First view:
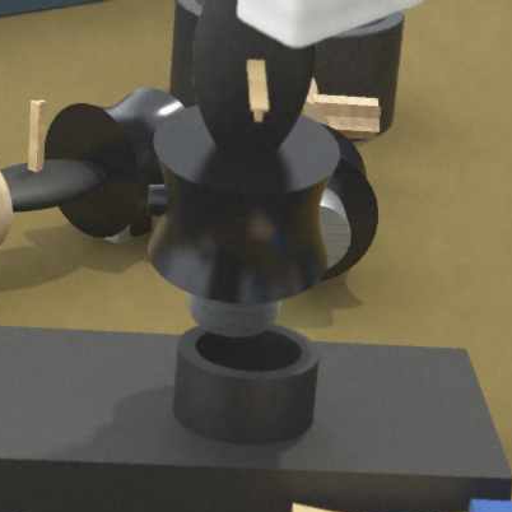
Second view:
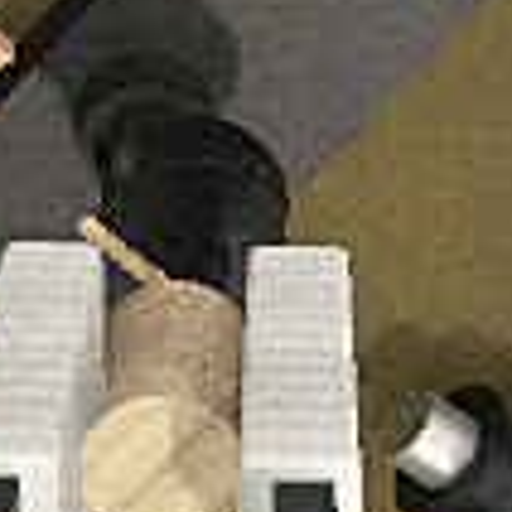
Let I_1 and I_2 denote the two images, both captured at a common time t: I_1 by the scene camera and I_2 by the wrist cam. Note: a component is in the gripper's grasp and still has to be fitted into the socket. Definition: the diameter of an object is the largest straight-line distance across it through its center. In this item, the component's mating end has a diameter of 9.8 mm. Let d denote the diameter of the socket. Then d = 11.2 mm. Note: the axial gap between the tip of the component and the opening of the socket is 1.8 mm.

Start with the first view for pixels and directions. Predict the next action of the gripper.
Swing the component's rear end 11° further from the camera, pivoting on its tip. Shift the component 1.9 mm to the right and 5.1 mm nearer to the camera. Then push it straight in.
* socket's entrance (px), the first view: [248, 348]
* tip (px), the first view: [233, 311]
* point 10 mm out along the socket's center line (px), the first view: [256, 260]
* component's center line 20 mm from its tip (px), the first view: [246, 148]
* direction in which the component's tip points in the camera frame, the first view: [-0.11, 0.82, 0.55]
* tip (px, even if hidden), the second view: [198, 175]
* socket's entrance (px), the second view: [148, 148]
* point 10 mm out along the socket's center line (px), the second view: [155, 197]
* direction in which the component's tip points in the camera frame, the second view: [0.01, -0.39, 0.92]
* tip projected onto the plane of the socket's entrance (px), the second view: [196, 167]
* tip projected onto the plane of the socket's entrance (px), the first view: [232, 327]
